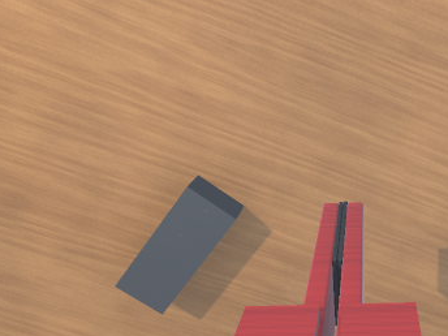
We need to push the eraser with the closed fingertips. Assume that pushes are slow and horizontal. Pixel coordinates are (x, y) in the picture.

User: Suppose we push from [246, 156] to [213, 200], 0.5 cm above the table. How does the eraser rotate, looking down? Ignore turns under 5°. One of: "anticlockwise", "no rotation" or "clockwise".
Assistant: no rotation
